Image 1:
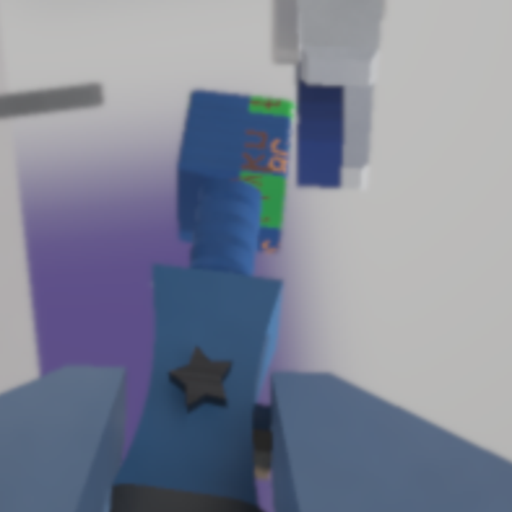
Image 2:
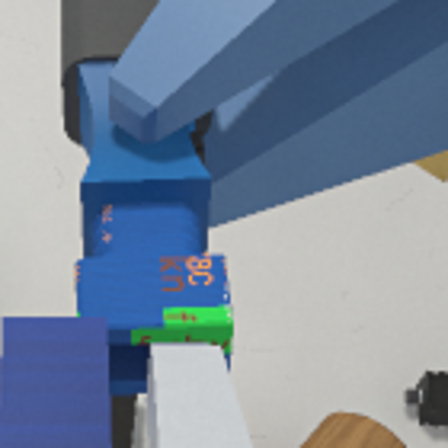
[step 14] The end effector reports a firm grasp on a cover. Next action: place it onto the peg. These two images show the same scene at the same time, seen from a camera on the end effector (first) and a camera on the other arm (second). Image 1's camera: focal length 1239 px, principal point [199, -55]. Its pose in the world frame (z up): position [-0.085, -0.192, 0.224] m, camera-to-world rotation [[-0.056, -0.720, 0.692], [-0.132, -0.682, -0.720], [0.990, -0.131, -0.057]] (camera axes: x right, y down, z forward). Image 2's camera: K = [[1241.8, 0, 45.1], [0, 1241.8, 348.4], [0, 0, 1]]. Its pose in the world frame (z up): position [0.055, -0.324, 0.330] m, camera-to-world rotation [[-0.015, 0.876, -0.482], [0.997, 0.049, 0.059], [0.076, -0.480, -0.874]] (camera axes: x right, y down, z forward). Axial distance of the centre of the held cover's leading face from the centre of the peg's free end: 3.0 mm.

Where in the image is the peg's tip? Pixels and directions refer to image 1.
[319, 165]

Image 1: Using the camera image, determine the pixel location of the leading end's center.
[240, 134]

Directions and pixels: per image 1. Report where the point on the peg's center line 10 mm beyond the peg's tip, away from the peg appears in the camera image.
[317, 241]

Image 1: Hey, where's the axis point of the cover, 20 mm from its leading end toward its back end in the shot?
[217, 300]

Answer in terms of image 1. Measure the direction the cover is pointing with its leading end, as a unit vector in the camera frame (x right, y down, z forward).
[0.14, -0.73, 0.67]

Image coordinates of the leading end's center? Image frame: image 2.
[154, 362]

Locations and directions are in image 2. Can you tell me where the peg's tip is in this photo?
[54, 333]

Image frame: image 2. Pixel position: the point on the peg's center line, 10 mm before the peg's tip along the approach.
[54, 254]

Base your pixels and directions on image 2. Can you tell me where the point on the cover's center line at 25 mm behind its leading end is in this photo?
[143, 195]

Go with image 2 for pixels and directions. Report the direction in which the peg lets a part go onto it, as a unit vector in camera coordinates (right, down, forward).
[0.00, 0.80, -0.60]

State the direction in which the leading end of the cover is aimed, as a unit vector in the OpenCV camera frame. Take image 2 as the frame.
[-0.01, 0.77, -0.64]

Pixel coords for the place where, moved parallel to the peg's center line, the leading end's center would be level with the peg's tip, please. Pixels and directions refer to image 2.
[155, 386]

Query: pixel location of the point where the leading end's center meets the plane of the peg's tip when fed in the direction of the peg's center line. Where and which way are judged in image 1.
[242, 111]

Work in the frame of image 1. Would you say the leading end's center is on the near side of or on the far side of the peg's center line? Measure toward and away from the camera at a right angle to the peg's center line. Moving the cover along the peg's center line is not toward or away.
near side

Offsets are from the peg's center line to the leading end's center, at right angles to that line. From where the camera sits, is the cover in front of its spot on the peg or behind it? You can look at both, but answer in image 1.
in front

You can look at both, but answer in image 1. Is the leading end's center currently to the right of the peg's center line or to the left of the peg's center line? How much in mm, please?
9.0 mm left

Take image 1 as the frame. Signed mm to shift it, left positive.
-9.0 mm

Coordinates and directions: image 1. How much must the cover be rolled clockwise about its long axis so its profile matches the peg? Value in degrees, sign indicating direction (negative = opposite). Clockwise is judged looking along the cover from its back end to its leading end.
-3

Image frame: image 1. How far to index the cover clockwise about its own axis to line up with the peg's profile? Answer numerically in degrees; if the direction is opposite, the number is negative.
-3

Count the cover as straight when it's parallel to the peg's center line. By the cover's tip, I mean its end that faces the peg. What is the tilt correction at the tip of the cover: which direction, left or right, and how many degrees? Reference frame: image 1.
Left, 3°

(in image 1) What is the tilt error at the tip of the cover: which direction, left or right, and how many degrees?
Right, 3°

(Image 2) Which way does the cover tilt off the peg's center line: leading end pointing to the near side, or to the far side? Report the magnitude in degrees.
3° to the near side

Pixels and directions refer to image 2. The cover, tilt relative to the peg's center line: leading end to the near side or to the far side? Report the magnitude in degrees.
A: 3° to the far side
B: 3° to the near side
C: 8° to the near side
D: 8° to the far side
B
